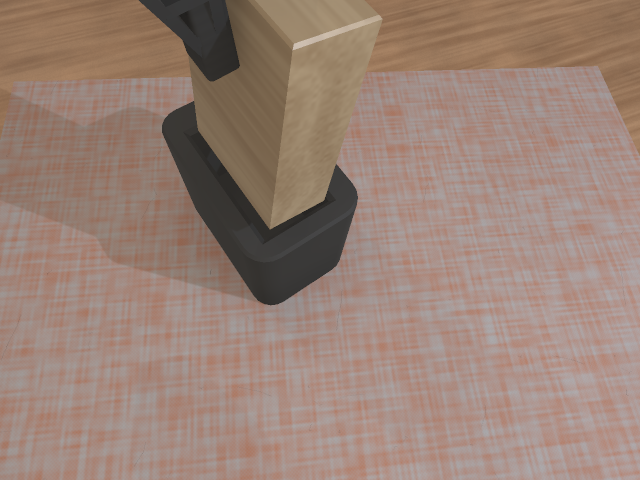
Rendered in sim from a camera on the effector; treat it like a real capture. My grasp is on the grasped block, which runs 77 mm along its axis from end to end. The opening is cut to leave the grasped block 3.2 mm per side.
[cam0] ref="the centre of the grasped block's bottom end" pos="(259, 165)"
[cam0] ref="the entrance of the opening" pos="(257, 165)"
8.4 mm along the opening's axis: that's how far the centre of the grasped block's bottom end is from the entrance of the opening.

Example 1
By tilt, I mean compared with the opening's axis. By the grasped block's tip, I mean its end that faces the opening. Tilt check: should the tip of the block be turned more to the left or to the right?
right
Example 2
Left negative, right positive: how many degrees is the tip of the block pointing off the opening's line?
-6°
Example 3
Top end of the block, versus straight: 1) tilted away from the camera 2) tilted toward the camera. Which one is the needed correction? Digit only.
2
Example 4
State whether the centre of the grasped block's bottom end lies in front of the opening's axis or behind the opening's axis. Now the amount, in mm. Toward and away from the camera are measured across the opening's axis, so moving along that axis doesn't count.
6.0 mm in front
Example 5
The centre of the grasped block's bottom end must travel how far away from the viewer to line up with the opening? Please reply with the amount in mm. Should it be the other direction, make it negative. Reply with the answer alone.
6.0
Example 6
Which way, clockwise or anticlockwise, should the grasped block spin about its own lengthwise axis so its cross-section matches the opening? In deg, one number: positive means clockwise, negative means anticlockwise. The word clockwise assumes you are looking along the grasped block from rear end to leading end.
0
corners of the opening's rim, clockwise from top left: (189, 132), (252, 102), (329, 198), (264, 238)
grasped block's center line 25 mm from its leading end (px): (262, 120)
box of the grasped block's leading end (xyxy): [200, 112, 321, 228]
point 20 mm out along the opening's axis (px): (253, 134)
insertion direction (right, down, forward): [-0.07, 0.39, 0.92]
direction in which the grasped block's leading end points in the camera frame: [-0.16, 0.45, 0.88]
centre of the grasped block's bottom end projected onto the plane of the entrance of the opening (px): (261, 177)
